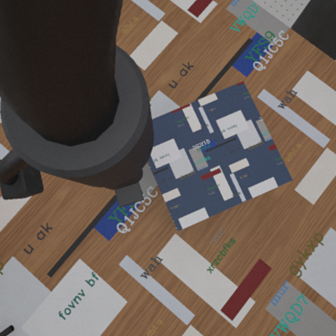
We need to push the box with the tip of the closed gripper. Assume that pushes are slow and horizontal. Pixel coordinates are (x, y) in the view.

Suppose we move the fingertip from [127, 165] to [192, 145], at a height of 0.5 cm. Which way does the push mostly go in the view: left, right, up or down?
right

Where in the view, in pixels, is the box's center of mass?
[208, 157]

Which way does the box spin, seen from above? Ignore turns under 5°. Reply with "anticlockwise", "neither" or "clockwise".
clockwise
